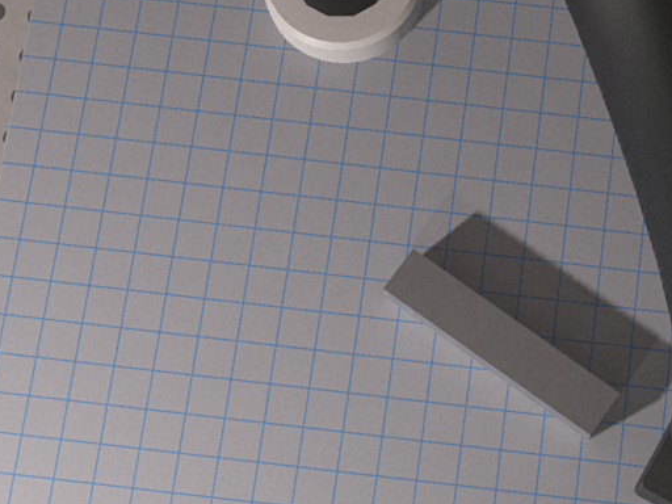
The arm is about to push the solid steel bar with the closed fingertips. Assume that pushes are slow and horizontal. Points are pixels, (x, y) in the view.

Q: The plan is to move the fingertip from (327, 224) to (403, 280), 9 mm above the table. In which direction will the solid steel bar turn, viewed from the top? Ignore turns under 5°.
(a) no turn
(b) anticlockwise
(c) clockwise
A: a
